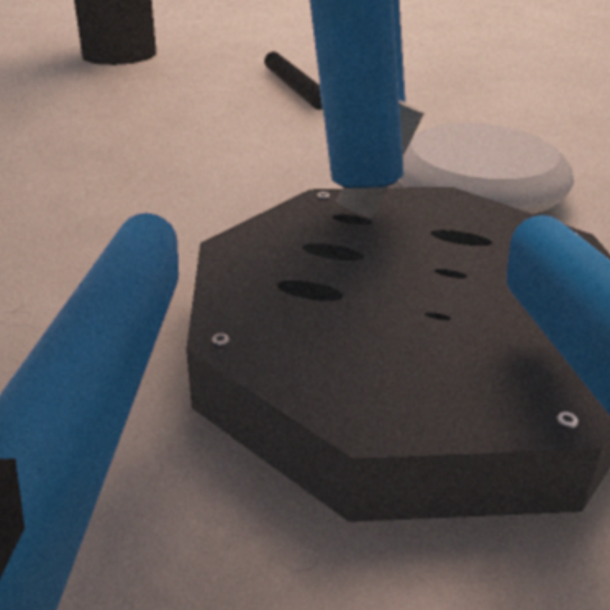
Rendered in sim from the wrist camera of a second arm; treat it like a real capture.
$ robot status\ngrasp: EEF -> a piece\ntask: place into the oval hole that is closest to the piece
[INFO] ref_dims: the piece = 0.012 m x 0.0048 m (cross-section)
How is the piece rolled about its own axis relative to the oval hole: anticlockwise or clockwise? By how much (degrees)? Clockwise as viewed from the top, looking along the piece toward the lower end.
anticlockwise, 8°

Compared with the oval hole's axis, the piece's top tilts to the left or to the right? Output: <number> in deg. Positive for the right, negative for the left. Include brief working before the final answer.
Lower end at [355, 209]
30 mm back along its center line: [398, 117]
If it were straight, that would be at [360, 112]
The difference has a component of 39.1 px to the right
At about 3.63 px/mm, that's 39.1 / 3.63 = 10.8 mm
Its top leans asin(10.8 / 30) = 21° that way, so its lower end points to the left
Answer: 21

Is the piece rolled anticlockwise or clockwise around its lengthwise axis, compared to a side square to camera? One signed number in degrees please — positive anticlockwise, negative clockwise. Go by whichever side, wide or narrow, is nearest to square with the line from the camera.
4

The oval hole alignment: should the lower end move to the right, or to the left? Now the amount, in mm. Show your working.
Lower end at [355, 209], oval hole at [352, 219]
Gap along the axis ≈ 4.3 mm
Pushed straight in, it lands at [354, 222]
Its miss has a component of 2.4 px to the right
Scale that way ≈ 3.35 px/mm
Offset = 2.4 / 3.35 = 0.7 mm
Answer: left, 0.7 mm

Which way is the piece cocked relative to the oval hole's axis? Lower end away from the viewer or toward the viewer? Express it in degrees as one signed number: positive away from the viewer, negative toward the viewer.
-7

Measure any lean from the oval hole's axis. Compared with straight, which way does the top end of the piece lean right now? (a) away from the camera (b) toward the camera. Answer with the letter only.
a
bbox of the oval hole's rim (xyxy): [331, 214, 372, 224]
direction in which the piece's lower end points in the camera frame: [-0.38, 0.84, 0.38]
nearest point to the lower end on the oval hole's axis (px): [352, 206]
